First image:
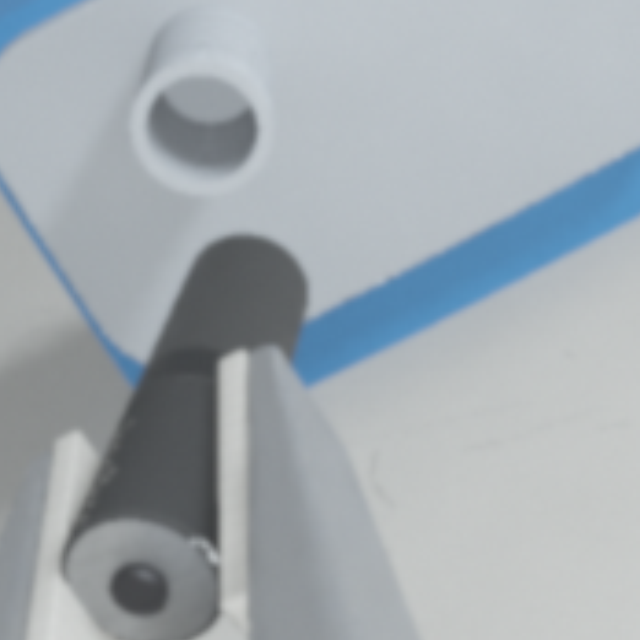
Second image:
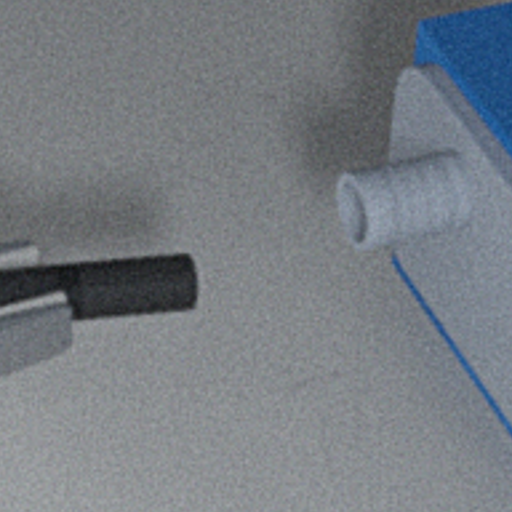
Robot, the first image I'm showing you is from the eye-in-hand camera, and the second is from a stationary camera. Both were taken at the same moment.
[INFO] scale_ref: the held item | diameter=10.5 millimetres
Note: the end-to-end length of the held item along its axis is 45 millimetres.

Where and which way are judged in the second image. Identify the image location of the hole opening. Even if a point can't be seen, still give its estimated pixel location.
(353, 212)
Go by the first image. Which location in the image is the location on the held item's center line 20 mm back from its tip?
(207, 400)
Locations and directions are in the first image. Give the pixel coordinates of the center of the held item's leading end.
(248, 288)
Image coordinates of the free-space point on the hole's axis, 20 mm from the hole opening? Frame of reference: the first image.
(192, 201)
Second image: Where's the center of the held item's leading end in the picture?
(191, 281)
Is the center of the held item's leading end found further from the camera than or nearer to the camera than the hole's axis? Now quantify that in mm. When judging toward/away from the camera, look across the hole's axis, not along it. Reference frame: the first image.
2.0 mm further
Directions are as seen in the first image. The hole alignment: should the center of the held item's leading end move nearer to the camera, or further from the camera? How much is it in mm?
2.0 mm nearer
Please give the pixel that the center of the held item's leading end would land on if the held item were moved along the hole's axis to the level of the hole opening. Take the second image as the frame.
(358, 243)
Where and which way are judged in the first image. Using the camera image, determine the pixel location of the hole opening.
(202, 128)
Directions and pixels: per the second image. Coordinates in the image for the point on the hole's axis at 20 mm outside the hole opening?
(253, 234)
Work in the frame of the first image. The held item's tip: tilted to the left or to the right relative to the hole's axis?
Right
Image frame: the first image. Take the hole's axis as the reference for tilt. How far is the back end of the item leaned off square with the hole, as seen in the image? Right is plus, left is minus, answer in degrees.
-8°
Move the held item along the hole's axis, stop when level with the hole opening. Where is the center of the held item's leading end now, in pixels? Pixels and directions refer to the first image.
(254, 152)
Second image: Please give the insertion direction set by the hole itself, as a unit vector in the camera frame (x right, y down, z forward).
[0.93, -0.22, 0.31]
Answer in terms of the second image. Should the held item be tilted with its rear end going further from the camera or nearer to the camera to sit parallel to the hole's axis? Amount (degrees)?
3 degrees nearer
